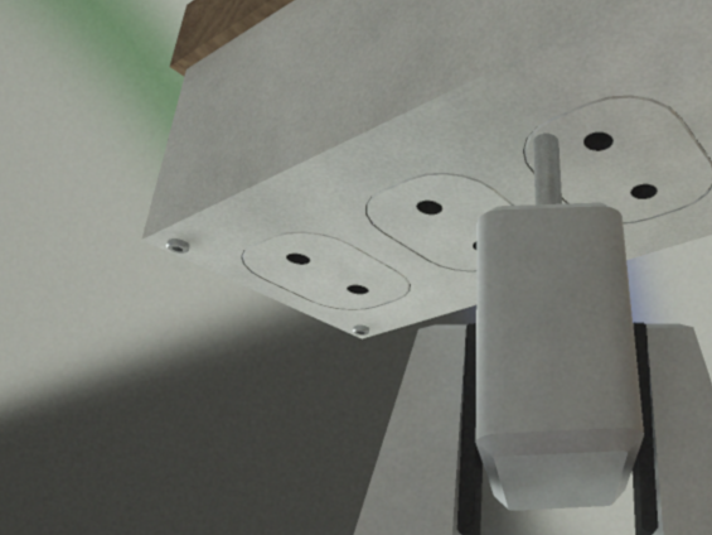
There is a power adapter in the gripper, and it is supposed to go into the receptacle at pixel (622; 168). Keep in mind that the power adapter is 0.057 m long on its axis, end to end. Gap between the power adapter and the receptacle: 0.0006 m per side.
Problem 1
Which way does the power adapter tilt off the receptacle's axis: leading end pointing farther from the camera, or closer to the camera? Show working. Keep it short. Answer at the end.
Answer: Leading end at (546, 174)
50 mm back along its center line: (558, 439)
If it were straight, that would be at (545, 442)
The difference has a component of 2.7 px closer to the camera
At about 1.78 px/mm, that's 2.7 / 1.78 = 1.5 mm
Its rear end leans asin(1.5 / 50) = 2° that way, so its leading end points farther from the camera
Answer: Farther
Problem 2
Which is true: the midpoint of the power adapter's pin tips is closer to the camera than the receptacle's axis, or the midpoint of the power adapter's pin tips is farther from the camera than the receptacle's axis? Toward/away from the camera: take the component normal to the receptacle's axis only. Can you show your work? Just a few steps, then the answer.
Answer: Leading end at (546, 174), receptacle at (622, 168)
Gap along the axis ≈ 6.7 mm
Pushed straight in, it lands at (546, 144)
Its miss has a component of 25.6 px closer to the camera
Scale that way ≈ 3.26 px/mm
Offset = 25.6 / 3.26 = 7.9 mm
Answer: Closer
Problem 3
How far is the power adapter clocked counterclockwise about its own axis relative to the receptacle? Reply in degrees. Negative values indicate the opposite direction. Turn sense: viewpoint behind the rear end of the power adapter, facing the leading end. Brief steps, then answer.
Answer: Across its leading end, its midline runs from (535, 174) to (558, 174)
Matched to the receptacle, that would run from (537, 178) to (556, 170)
So it's rolled about 32° clockwise
Answer: -32
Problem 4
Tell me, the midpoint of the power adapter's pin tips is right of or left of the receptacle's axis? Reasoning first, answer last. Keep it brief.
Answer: Leading end at (546, 174), receptacle at (622, 168)
Gap along the axis ≈ 6.7 mm
Pushed straight in, it lands at (546, 144)
Its miss has a component of 74.9 px left
Scale that way ≈ 5.25 px/mm
Offset = 74.9 / 5.25 = 14.3 mm
Answer: Left
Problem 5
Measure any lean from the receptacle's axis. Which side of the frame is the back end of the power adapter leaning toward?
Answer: Right
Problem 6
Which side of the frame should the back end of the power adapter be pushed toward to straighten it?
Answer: Left
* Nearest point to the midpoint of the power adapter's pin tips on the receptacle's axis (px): (623, 197)
